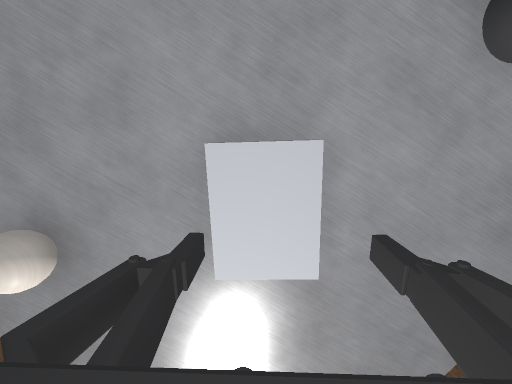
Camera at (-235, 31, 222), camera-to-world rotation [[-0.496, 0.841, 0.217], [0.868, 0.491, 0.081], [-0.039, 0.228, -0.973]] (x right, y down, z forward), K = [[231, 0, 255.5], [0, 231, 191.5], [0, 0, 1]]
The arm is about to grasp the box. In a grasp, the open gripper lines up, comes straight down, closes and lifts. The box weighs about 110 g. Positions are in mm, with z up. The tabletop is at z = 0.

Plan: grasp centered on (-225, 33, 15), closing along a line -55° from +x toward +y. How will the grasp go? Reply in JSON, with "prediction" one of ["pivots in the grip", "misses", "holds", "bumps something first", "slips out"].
{"prediction": "holds"}
